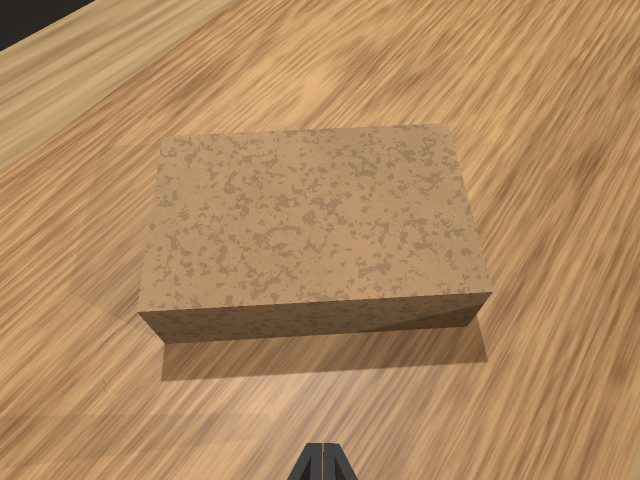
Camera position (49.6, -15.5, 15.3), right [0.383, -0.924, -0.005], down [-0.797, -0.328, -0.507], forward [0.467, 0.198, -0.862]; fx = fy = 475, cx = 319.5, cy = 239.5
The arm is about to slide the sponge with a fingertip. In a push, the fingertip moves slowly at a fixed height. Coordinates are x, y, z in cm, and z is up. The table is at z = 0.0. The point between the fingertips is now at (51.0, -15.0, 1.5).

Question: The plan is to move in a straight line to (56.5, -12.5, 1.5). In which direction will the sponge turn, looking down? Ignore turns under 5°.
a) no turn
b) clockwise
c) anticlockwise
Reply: a
